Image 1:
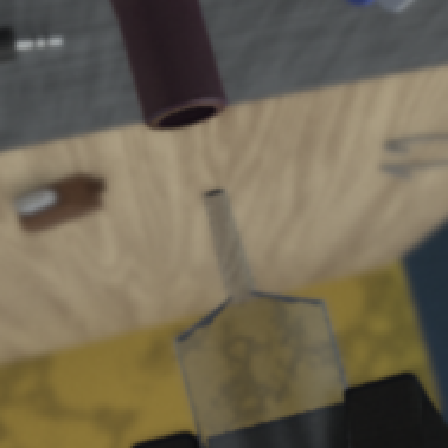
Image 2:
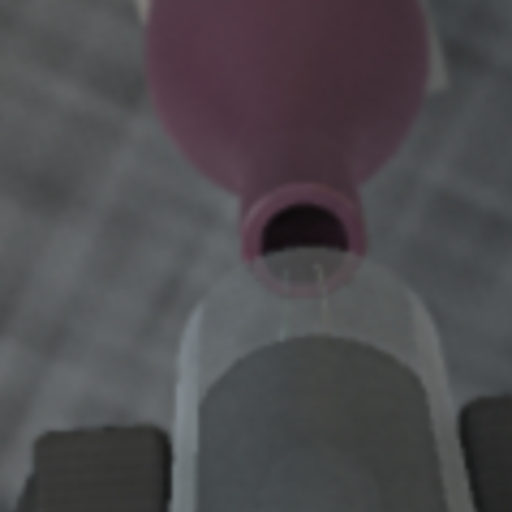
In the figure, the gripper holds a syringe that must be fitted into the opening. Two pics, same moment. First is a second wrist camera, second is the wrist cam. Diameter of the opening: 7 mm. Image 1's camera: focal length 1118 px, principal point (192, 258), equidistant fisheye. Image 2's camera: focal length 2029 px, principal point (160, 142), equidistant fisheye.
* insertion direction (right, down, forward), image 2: [0.03, -0.34, 0.94]
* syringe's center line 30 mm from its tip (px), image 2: (318, 474)
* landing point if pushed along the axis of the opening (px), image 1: (193, 118)
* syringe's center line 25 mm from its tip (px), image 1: (270, 404)
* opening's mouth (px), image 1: (187, 117)
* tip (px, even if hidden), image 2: (302, 275)
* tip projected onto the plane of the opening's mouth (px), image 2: (298, 228)
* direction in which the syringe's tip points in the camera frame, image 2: [0.03, -0.35, 0.94]
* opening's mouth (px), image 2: (303, 244)
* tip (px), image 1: (213, 192)

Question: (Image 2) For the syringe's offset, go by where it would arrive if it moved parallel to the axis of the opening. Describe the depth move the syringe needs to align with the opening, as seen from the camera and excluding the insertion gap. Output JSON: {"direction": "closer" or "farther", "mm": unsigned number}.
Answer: {"direction": "farther", "mm": 1.4}

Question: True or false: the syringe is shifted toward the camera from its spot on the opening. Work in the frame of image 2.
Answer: True

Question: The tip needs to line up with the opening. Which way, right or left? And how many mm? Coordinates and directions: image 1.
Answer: left, 0.7 mm
